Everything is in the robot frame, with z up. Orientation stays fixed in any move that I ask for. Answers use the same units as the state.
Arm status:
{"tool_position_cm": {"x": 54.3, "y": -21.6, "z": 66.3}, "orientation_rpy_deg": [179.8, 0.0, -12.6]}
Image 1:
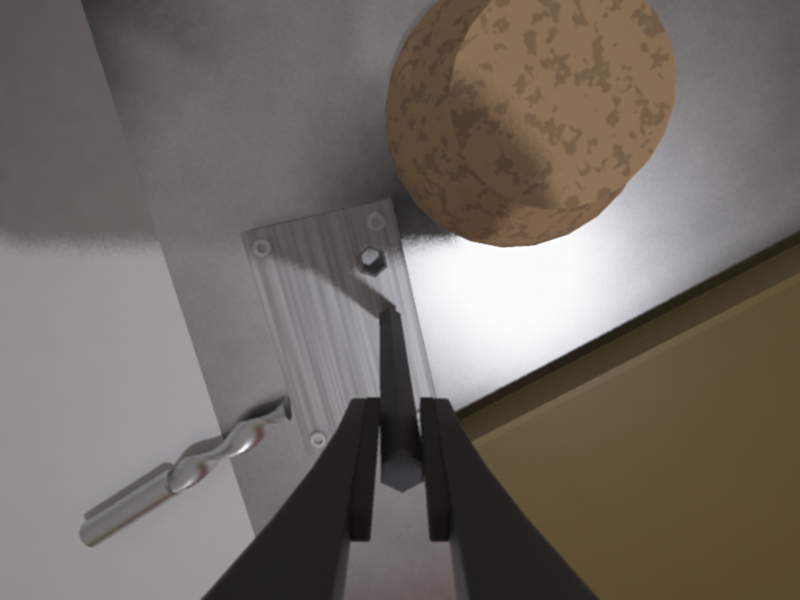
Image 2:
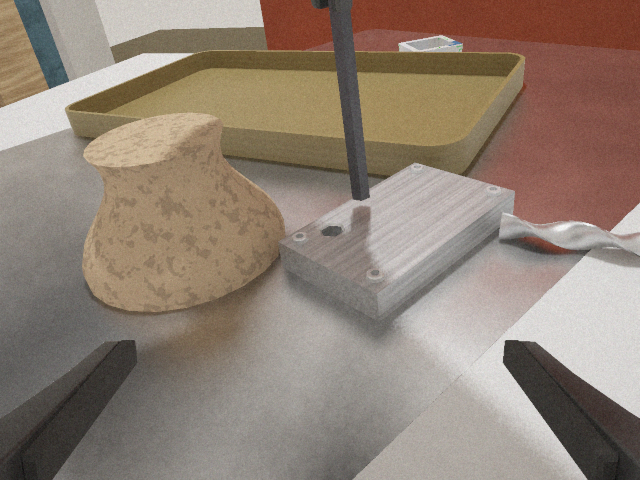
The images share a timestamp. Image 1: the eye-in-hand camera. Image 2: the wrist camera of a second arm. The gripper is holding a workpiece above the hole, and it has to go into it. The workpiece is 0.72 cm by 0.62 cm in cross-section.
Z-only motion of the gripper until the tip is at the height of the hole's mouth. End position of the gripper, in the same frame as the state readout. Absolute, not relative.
{"x": 54.3, "y": -21.6, "z": 65.8}
